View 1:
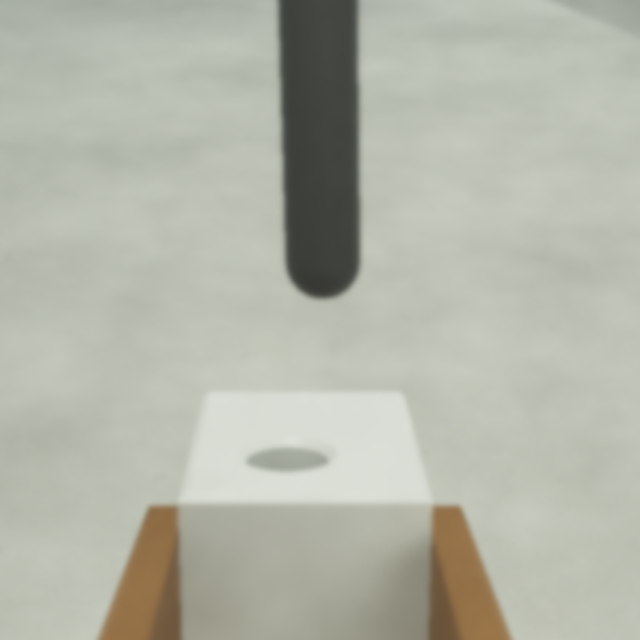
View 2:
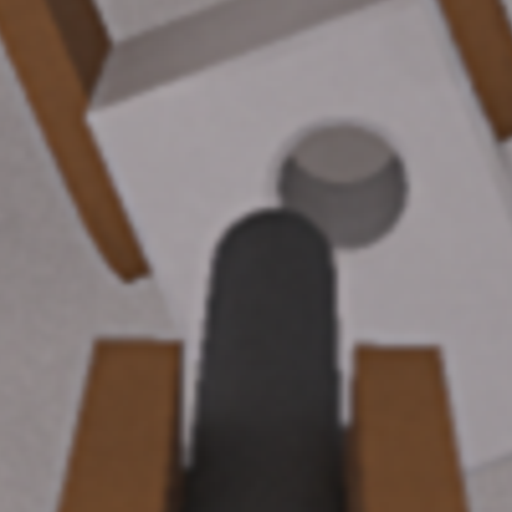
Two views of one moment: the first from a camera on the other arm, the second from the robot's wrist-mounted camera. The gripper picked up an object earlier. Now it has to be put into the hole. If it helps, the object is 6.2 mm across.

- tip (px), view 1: [323, 297]
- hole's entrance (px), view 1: [287, 453]
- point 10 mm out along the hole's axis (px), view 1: [287, 341]
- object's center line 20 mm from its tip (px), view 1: [318, 45]
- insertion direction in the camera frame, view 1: [0.00, 0.96, 0.26]
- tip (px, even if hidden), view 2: [273, 254]
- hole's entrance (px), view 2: [342, 191]
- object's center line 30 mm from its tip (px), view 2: [266, 447]
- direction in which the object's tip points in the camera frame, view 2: [0.00, -0.12, 0.99]
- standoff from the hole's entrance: 14.2 mm
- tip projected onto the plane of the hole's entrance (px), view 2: [279, 181]
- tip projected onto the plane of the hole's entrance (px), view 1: [322, 461]
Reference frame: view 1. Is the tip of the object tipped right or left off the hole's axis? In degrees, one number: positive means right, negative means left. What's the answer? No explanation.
1.3
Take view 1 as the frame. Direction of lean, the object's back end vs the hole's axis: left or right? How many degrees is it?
left, 1.3°
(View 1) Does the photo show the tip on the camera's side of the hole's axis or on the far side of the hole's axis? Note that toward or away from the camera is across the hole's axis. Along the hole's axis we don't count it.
camera's side
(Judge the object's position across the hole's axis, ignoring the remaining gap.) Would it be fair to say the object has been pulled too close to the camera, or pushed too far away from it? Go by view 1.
pulled
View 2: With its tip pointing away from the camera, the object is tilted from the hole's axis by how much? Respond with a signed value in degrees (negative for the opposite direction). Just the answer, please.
1.8
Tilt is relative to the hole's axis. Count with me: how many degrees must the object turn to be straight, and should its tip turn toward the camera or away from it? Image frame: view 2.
1.8 degrees, toward the camera.
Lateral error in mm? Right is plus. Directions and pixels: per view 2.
-3.5 mm
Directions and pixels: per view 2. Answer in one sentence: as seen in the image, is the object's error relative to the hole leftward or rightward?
Its error is leftward.
